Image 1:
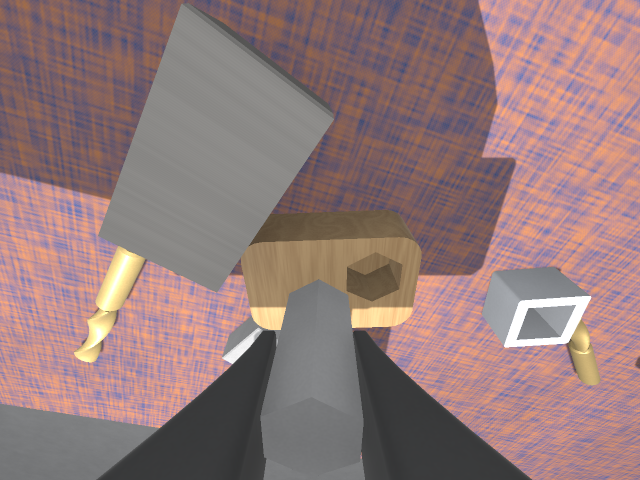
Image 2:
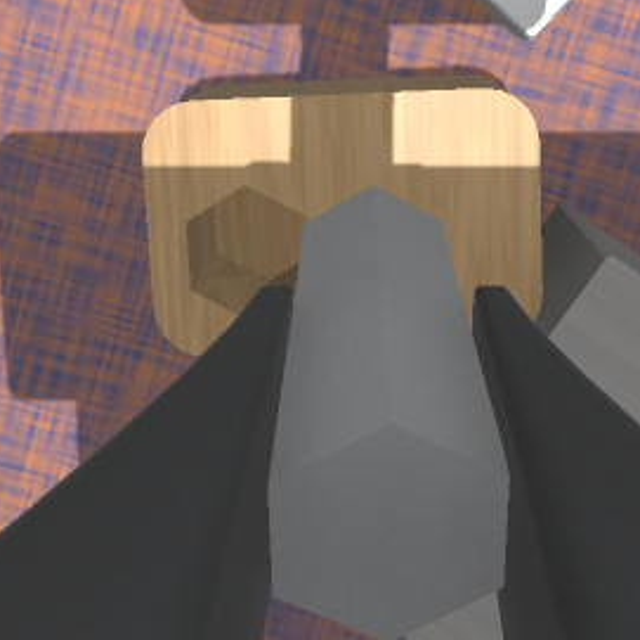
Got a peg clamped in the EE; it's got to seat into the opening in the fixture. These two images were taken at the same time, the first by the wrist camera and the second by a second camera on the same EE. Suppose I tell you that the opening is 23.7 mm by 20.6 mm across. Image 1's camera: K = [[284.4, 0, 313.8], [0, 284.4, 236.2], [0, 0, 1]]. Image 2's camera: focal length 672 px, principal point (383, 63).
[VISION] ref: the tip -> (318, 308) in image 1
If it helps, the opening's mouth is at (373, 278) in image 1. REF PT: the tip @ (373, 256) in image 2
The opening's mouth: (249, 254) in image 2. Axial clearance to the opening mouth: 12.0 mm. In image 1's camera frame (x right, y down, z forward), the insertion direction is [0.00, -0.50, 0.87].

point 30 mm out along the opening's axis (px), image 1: (392, 342)
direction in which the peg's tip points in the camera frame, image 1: [0.05, -0.35, 0.94]
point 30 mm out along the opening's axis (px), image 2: (201, 342)
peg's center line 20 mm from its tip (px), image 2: (378, 343)
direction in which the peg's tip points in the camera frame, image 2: [-0.05, -0.25, 0.97]
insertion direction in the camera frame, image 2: [0.00, -0.08, 1.00]
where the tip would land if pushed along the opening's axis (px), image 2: (374, 230)
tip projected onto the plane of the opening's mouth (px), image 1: (318, 286)
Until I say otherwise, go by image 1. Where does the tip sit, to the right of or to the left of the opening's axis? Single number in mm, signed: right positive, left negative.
-21.6
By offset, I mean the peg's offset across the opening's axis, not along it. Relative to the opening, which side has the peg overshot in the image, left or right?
Left
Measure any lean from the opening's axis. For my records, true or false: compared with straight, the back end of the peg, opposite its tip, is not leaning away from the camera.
True
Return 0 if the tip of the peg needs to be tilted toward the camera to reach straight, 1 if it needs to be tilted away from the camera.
0
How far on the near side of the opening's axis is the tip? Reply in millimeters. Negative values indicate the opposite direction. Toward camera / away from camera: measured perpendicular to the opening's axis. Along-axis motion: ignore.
-0.4
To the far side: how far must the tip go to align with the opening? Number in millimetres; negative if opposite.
-0.4
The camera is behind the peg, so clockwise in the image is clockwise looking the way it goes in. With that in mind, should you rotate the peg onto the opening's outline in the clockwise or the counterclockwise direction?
Rotate it in the counterclockwise direction.
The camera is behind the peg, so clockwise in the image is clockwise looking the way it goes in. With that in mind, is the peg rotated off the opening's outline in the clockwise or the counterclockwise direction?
It's rotated off in the clockwise direction.
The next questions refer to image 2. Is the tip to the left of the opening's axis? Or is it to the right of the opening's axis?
right
